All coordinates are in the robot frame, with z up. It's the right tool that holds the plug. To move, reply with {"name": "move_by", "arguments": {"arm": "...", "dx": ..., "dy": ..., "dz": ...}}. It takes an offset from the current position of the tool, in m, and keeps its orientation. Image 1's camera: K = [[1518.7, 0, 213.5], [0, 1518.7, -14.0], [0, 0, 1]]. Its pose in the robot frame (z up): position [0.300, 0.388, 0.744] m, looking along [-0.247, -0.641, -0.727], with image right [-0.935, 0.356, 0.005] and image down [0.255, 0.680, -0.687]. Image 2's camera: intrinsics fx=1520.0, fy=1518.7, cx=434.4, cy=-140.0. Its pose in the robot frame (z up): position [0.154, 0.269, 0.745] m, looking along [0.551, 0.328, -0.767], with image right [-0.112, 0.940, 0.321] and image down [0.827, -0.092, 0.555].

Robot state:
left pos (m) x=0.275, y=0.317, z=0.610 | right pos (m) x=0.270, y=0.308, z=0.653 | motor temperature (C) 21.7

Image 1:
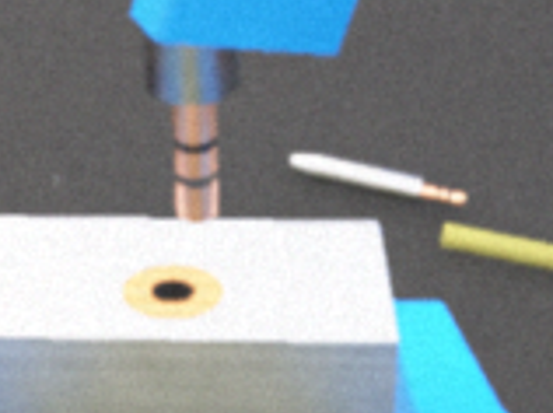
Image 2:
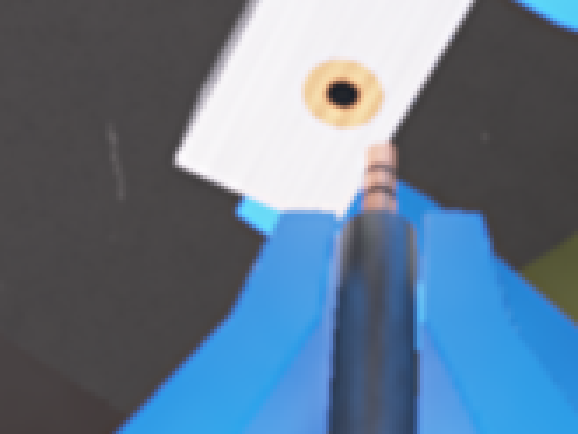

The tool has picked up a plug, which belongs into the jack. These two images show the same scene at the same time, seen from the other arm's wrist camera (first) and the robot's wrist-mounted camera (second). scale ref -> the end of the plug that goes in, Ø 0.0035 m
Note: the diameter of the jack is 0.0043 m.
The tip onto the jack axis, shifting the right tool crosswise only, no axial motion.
{"name": "move_by", "arguments": {"arm": "right", "dx": 0.001, "dy": -0.005, "dz": -0.002}}
